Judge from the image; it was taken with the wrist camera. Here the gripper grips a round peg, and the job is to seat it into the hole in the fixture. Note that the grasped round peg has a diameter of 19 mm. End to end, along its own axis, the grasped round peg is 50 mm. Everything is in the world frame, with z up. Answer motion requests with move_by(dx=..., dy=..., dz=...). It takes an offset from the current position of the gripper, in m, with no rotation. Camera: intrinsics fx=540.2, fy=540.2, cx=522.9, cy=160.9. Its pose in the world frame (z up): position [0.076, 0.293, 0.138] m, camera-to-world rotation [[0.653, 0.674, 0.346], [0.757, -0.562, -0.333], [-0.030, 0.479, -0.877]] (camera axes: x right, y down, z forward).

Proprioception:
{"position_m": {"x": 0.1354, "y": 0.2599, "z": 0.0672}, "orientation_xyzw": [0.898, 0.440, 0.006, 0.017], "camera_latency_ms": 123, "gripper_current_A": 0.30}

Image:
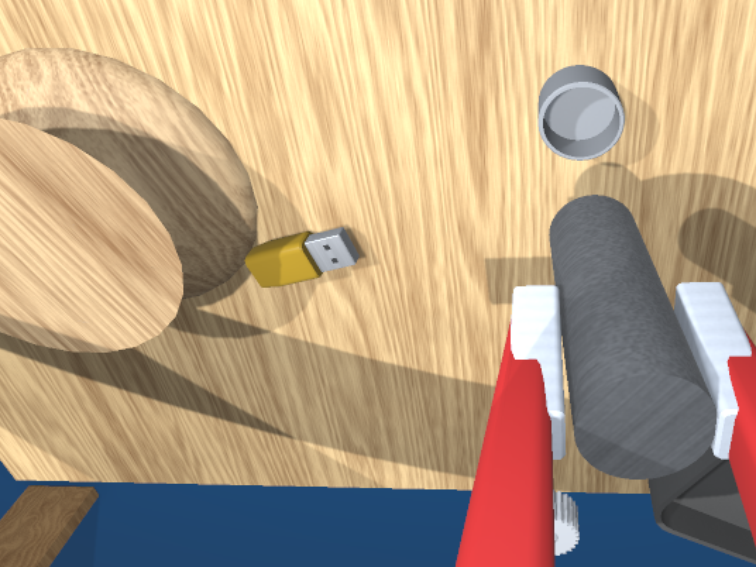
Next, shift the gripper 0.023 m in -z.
move_by(dx=0.0000, dy=0.0000, dz=-0.0230)
